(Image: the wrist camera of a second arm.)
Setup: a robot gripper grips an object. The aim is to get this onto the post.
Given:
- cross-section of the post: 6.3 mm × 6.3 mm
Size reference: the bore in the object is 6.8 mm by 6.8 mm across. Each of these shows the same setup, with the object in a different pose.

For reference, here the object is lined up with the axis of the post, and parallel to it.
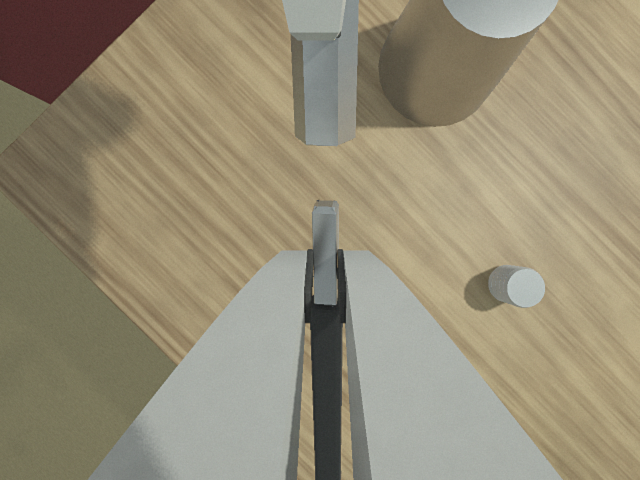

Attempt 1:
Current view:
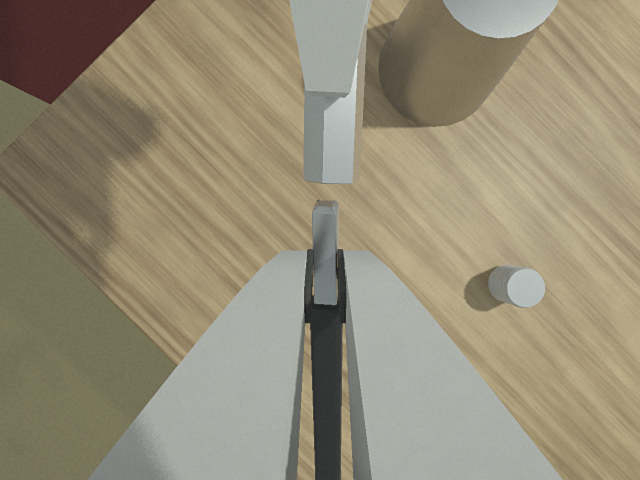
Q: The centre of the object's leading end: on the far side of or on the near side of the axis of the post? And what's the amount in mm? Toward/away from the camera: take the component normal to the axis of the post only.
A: near side, 0.1 mm
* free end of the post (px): [325, 203]

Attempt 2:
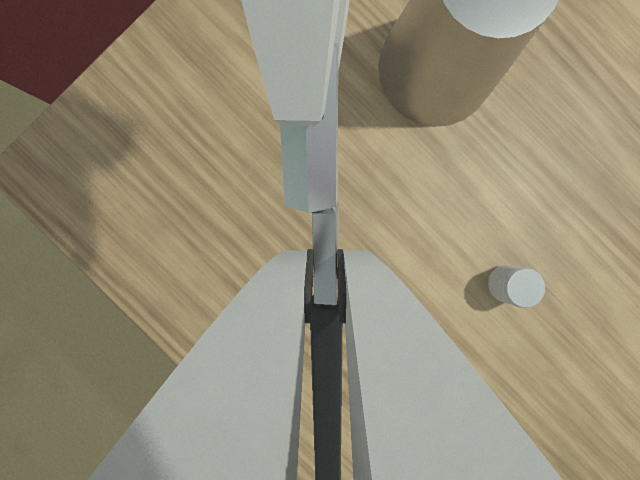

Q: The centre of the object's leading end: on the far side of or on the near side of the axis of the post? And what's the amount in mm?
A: near side, 2.0 mm
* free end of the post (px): [325, 203]

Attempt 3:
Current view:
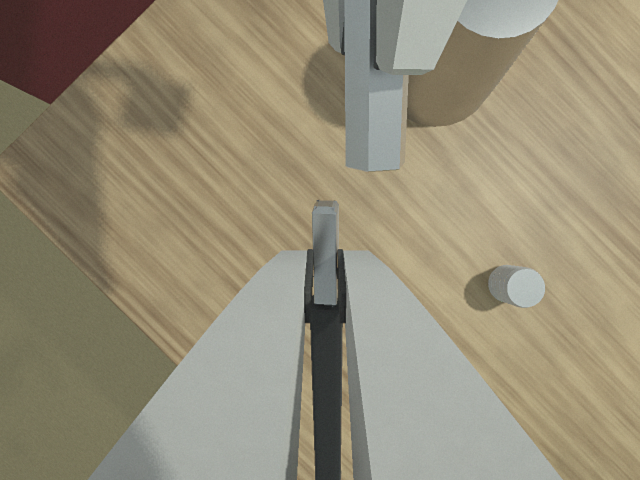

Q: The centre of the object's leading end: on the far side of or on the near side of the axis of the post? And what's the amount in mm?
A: near side, 3.4 mm
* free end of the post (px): [325, 203]

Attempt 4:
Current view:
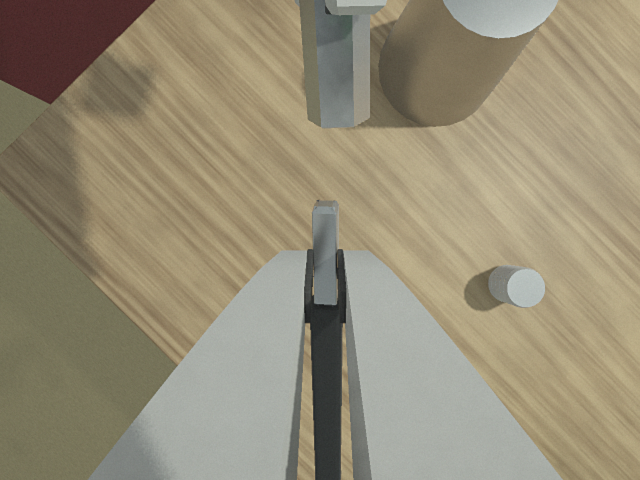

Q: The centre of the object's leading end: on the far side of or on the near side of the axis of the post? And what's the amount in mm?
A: near side, 0.2 mm
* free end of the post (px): [325, 203]

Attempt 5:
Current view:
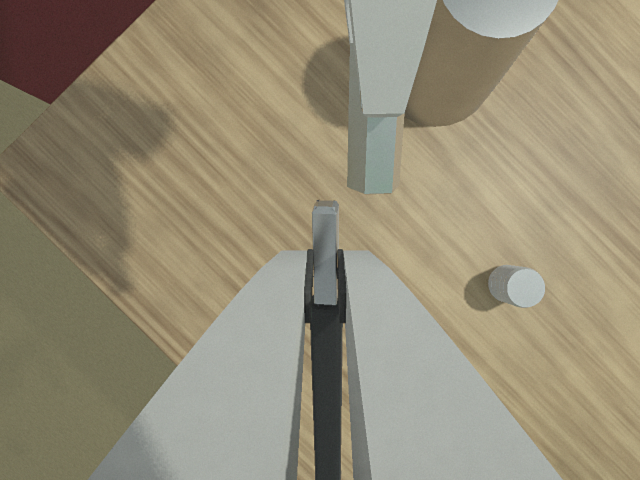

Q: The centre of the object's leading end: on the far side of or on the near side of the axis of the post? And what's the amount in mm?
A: far side, 9.1 mm
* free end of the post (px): [325, 203]

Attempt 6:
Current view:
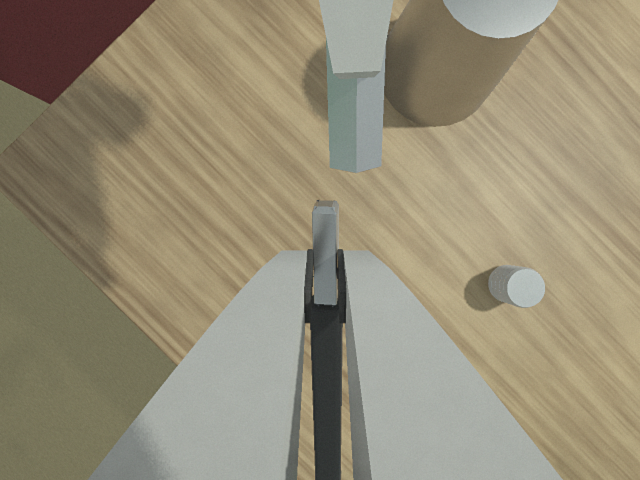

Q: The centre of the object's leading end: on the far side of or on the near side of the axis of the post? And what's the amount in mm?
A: far side, 2.8 mm
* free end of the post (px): [325, 203]

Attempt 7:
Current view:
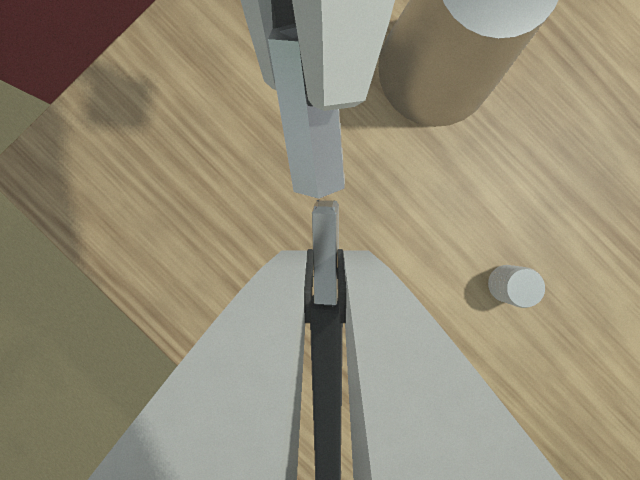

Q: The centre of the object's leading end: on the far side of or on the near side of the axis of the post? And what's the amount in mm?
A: far side, 0.4 mm
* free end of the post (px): [325, 203]
